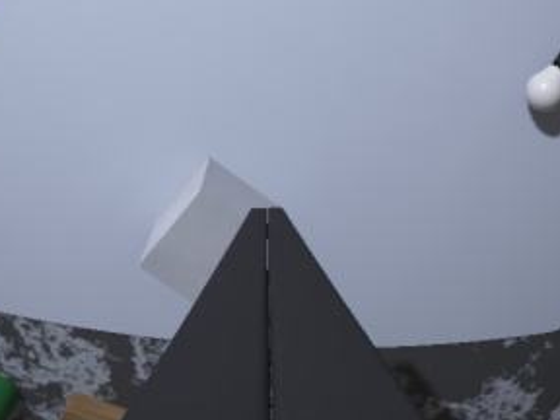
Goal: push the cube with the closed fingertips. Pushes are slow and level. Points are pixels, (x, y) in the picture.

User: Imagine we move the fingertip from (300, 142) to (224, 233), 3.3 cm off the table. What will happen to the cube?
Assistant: It slides along with almost no turn.
